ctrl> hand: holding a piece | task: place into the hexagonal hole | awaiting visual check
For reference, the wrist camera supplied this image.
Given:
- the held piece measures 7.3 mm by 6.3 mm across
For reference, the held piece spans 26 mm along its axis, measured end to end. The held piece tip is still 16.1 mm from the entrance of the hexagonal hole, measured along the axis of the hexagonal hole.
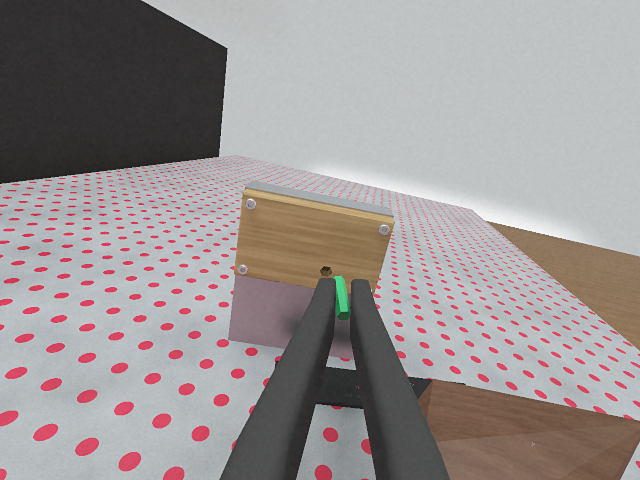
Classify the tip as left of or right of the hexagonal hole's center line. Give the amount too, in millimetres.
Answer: right, 6.6 mm
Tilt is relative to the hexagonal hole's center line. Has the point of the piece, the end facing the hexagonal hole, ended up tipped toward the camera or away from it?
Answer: Toward the camera
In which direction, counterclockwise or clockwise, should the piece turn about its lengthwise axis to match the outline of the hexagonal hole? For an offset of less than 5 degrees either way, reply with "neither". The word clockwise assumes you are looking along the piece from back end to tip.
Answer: clockwise
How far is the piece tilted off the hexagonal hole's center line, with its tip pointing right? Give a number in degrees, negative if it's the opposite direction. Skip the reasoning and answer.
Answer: -4
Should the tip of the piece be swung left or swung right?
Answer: It should be swung right.
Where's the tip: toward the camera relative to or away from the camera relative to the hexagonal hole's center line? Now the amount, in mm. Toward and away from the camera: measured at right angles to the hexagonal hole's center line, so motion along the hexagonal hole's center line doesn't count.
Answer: toward, 2.4 mm
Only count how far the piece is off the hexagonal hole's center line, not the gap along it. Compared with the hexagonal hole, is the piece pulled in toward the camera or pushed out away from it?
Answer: Pulled in
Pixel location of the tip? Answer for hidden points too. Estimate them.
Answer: (337, 279)
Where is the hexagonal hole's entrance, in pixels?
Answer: (326, 271)
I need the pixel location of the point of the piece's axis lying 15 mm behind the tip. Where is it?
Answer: (341, 299)
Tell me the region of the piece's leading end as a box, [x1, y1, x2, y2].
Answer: [331, 275, 344, 284]
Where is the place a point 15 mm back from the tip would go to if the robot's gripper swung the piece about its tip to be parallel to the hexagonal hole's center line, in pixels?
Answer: (339, 293)
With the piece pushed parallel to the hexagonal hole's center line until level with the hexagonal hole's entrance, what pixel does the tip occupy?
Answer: (336, 267)
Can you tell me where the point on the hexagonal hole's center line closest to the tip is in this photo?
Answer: (326, 284)
